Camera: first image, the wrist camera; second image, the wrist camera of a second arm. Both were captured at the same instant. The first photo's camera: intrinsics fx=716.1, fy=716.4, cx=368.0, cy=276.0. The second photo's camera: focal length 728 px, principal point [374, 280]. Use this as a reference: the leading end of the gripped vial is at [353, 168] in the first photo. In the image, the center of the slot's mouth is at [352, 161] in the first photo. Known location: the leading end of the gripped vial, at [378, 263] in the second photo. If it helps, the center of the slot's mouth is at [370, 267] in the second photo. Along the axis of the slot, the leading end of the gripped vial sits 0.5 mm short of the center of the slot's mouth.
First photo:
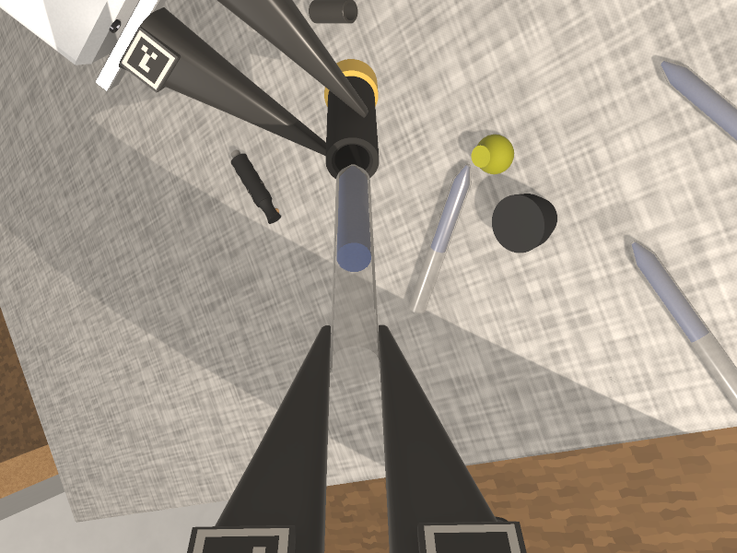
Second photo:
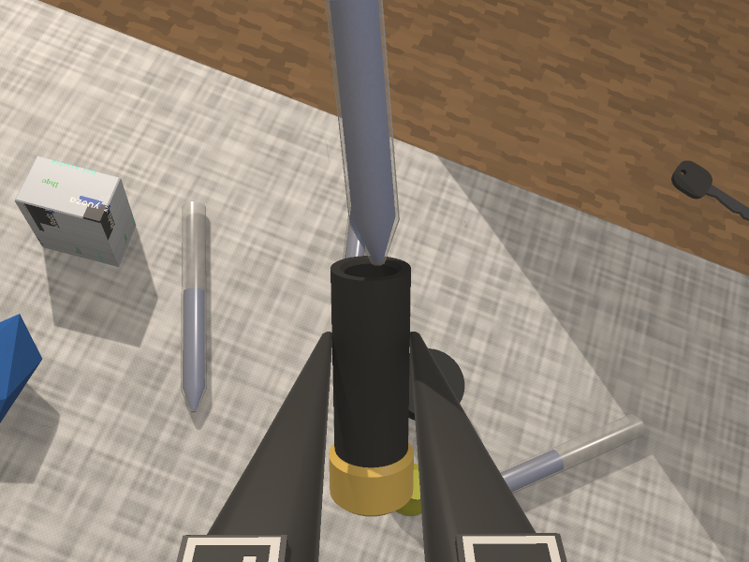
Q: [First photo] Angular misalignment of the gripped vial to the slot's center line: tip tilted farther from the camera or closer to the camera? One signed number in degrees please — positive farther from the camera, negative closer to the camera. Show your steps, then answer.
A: If it were straight, the gripped vial would be seen about 32° from end-on
It's seen about 26° from end-on
Its tail end leans 32 - 26 = 6° closer to the camera, so its tip points farther from the camera
Answer: +6
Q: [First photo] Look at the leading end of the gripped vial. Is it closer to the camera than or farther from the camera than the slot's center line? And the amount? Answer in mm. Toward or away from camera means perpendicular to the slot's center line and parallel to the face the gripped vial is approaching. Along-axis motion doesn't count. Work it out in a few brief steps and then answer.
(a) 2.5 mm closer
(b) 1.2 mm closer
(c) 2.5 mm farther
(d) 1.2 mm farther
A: The first photo: tip at [353, 168], slot at [352, 161]
The second photo: tip at [378, 263], slot at [370, 267]
Let g be the gap along the axis, d the offset away from the first photo's camera, and s the offset to the right in the first photo
s ≈ 0.2 mm
In the first photo it looks 2.4 mm out along the axis: 0.52 g + 0.85 d = 2.4
In the second photo it looks 1.0 mm out along the axis: 0.95 g + 0.19 d + 0.25 s = 1.0
Solving: g = 0.5 mm, d = 2.5 mm
Answer: c
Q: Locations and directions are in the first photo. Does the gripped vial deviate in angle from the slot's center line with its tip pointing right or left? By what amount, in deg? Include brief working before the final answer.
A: Tip at [353, 168]
50 mm back along its center line: [353, 240]
If it were straight, that would be at [354, 255]
The difference has a component of 0.5 px left
At about 3.28 px/mm, that's 0.5 / 3.28 = 0.2 mm
Its tail end leans asin(0.2 / 50) = 0° that way
Answer: 0°
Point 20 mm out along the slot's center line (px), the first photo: [352, 192]
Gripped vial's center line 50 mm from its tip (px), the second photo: [358, 46]
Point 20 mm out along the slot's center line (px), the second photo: [370, 184]
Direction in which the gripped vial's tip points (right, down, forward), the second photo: [0.09, 0.91, 0.39]
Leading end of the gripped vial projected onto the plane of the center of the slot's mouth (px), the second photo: [378, 265]
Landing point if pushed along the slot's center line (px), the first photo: [353, 167]
